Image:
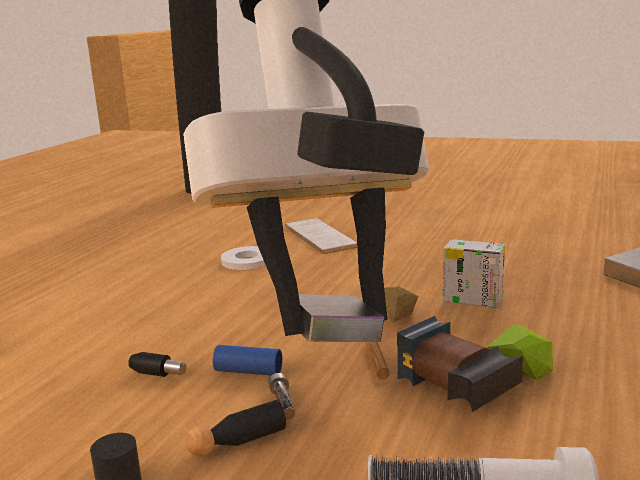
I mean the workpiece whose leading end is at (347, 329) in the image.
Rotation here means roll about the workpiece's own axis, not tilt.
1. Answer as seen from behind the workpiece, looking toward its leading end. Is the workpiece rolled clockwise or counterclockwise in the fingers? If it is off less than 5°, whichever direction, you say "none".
Counterclockwise

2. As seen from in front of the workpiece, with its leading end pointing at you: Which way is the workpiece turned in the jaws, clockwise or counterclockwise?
Clockwise
